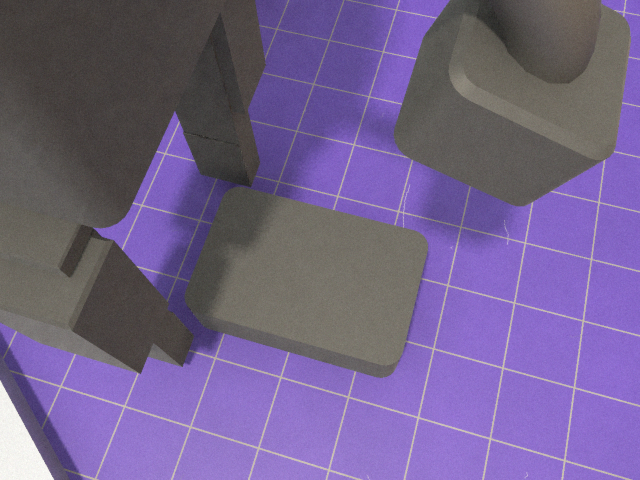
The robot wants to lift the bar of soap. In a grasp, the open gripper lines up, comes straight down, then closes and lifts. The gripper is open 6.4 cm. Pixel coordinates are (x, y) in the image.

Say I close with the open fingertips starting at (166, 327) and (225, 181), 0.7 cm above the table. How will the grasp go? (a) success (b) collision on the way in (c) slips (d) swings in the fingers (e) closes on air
c
